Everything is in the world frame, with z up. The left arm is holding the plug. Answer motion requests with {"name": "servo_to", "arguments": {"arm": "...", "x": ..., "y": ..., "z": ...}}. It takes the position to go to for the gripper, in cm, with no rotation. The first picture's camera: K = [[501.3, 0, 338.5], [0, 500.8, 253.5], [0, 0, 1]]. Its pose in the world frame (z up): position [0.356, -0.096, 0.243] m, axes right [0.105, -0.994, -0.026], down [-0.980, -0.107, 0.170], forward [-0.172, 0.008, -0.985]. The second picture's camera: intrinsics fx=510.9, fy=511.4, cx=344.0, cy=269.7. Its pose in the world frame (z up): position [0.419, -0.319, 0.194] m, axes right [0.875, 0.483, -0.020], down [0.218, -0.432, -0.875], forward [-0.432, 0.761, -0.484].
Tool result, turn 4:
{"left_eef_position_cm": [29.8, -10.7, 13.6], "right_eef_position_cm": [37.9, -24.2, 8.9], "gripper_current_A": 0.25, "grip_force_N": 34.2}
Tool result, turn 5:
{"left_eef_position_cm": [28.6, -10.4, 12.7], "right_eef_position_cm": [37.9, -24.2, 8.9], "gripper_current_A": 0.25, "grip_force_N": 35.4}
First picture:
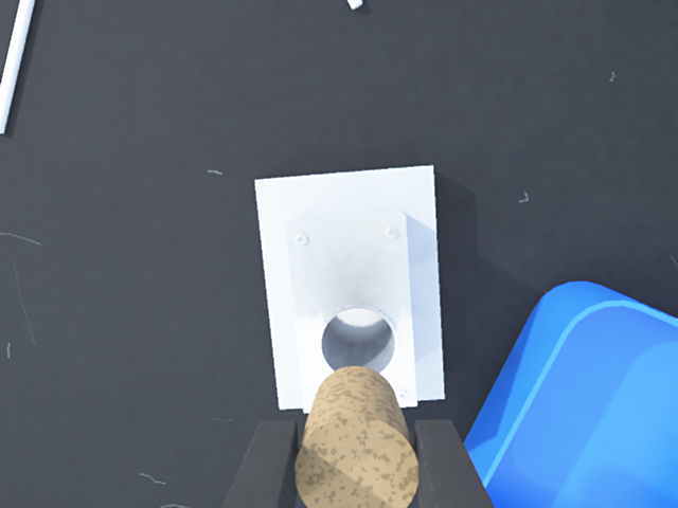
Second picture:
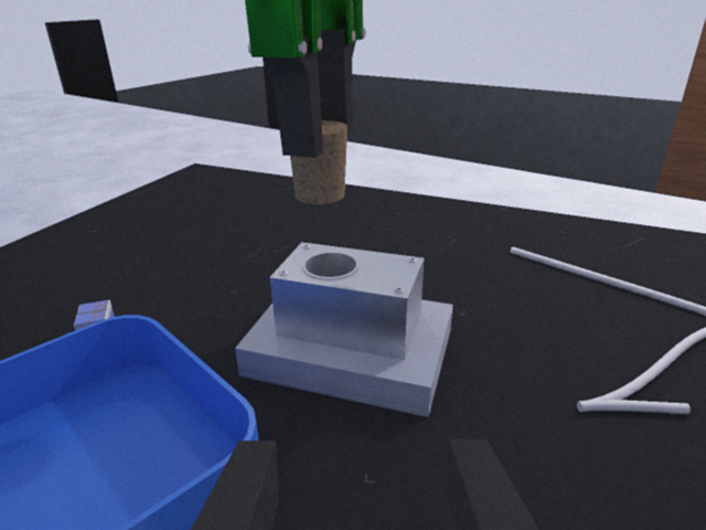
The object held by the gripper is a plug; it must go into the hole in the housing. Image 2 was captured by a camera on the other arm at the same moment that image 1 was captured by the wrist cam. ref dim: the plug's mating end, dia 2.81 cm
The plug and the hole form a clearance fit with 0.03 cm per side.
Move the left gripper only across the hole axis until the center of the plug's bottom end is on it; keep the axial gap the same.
{"name": "servo_to", "arguments": {"arm": "left", "x": 29.1, "y": -10.5, "z": 12.7}}
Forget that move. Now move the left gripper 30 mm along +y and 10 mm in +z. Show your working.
Now at [28.6, -10.4, 12.7]
Move by [0.0, 3.0, 1.0]
x: 28.6 + 0.0 = 28.6
y: -10.4 + 3.0 = -7.4
z: 12.7 + 1.0 = 13.7
Final answer: {"name": "servo_to", "arguments": {"arm": "left", "x": 28.6, "y": -7.4, "z": 13.7}}
